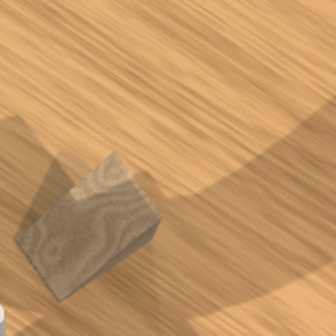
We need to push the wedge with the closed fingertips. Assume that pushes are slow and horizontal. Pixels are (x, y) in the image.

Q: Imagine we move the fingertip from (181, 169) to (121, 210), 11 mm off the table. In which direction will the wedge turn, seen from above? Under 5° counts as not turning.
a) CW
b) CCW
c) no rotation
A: c
